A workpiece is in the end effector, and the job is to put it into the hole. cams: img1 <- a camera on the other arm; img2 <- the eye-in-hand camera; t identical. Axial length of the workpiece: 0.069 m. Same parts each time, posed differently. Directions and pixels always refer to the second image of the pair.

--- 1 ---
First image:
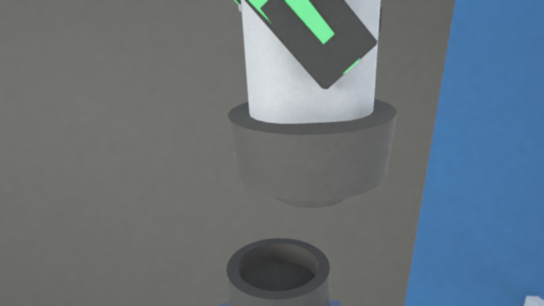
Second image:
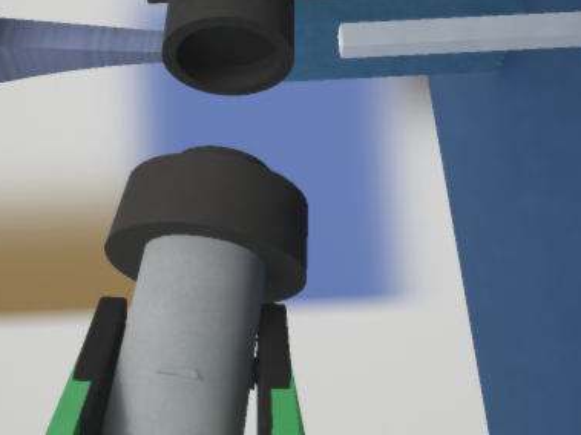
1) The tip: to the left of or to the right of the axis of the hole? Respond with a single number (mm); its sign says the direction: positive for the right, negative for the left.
+0.5
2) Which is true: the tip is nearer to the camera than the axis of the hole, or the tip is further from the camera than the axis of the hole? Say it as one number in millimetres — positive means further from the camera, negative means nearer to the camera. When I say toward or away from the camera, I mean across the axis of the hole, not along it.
+11.5
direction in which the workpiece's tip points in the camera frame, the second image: [0.13, -0.79, 0.60]
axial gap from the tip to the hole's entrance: 28.5 mm

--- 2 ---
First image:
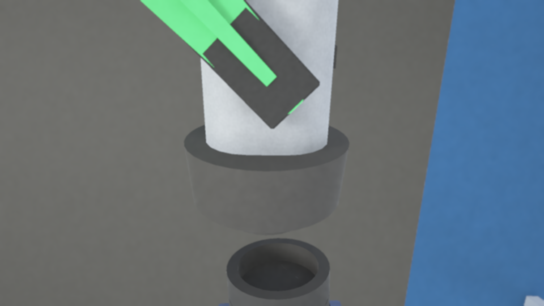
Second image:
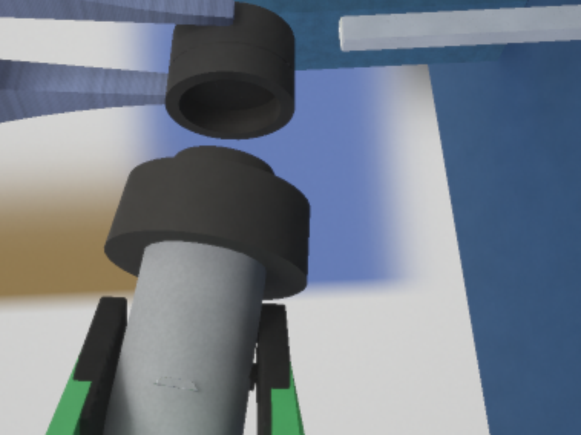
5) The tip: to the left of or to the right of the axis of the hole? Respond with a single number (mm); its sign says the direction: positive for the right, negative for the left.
-0.6
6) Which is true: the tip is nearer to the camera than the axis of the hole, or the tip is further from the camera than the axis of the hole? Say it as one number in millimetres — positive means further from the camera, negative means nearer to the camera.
-3.2
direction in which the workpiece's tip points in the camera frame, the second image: [0.15, -0.83, 0.54]
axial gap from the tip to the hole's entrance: 20.6 mm
